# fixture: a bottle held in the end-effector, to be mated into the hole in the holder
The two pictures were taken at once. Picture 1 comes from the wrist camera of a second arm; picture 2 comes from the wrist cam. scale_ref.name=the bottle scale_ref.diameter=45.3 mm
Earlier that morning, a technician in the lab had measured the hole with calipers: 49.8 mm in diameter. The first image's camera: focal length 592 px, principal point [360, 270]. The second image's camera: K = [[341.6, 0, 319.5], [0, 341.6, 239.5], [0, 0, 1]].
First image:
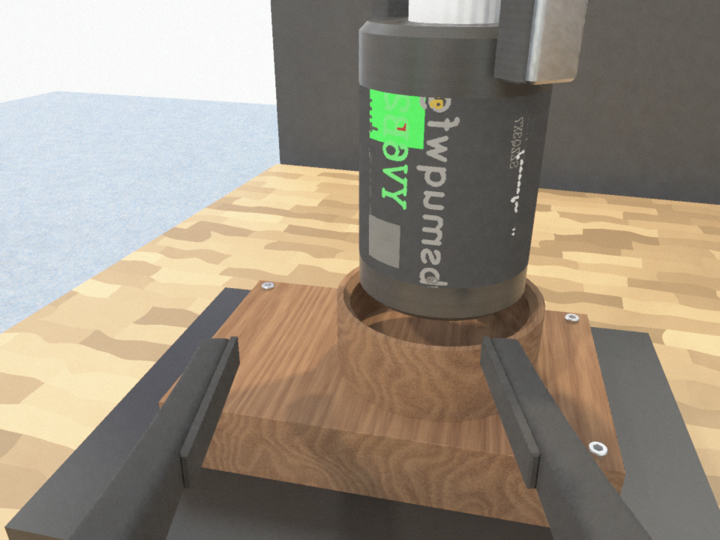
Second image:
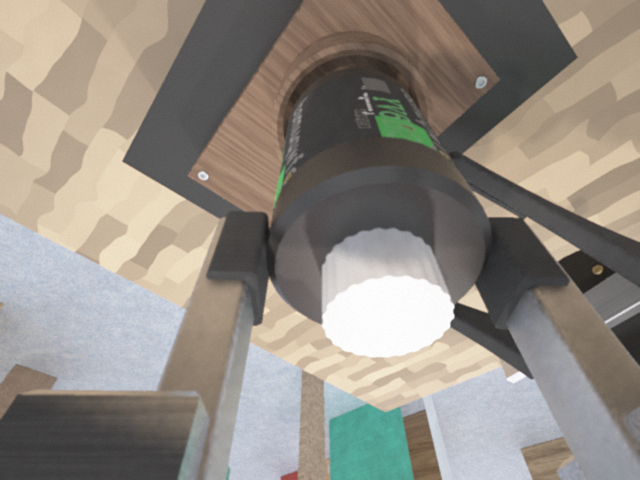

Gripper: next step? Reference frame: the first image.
It's lined up and straight, so push it straight in.
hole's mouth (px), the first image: [439, 293]
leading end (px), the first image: [440, 282]
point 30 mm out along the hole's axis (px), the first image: [445, 190]
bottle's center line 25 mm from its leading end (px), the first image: [446, 197]
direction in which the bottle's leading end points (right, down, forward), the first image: [0.00, 0.90, 0.44]
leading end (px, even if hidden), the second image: [352, 135]
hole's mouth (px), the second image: [351, 133]
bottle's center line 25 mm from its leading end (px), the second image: [358, 170]
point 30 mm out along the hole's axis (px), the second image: [359, 174]
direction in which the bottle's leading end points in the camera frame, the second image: [-0.01, -0.64, 0.77]
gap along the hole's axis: 3 mm
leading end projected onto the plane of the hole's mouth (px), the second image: [351, 132]
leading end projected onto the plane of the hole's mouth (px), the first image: [439, 292]
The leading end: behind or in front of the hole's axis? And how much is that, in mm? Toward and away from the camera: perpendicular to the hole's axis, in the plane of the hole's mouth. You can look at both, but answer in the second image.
0 mm
